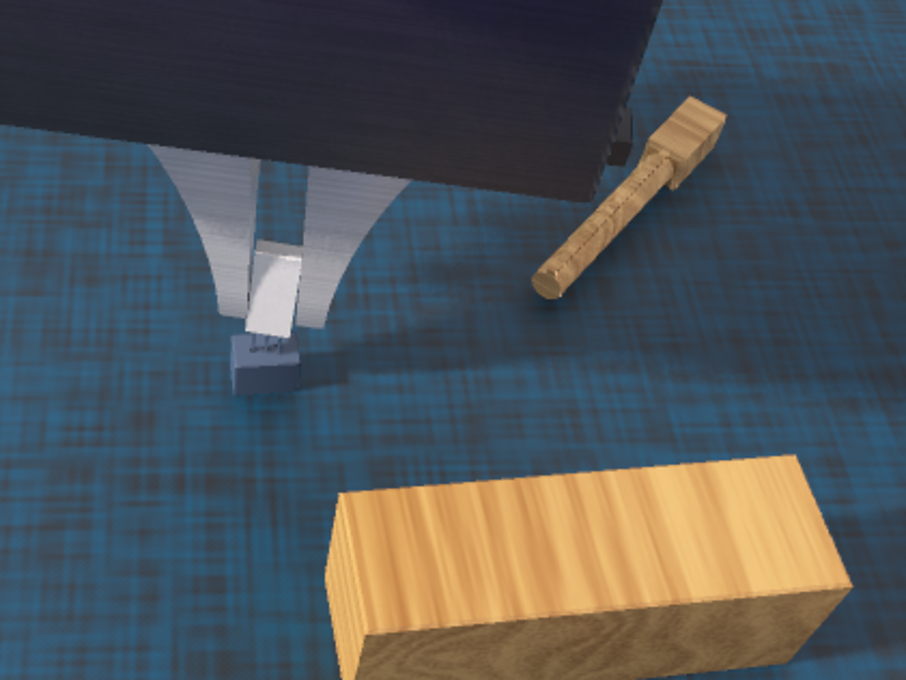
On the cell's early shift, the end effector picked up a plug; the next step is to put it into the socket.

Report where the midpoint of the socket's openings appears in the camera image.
x=266, y=348
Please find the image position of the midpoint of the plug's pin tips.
x=265, y=350
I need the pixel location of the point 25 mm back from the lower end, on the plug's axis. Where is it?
x=277, y=265
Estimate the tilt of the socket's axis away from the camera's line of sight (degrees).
38°
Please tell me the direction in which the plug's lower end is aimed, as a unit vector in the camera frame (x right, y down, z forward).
[-0.11, 0.61, 0.79]
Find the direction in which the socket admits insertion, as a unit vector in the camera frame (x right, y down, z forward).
[-0.06, 0.60, 0.80]
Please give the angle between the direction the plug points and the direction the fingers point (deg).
3°
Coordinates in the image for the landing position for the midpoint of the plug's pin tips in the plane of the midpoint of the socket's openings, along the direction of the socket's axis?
x=265, y=351
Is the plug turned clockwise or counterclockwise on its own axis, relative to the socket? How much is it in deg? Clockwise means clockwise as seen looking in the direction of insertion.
Clockwise, 14°
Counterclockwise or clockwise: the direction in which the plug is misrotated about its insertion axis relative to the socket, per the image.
clockwise
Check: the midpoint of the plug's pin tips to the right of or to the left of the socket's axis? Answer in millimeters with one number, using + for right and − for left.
0
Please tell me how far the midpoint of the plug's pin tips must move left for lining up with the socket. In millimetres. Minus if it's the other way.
0
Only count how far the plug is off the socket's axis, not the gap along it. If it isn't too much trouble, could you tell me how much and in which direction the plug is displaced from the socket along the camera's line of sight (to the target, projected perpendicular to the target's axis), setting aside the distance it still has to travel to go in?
1 mm toward the camera
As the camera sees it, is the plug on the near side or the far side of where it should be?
the near side
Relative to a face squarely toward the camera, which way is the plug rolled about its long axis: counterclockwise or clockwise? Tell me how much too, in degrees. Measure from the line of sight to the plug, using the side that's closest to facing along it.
Clockwise, 2°
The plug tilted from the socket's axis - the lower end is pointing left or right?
Left
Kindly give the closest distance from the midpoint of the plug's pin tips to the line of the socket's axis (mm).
1 mm
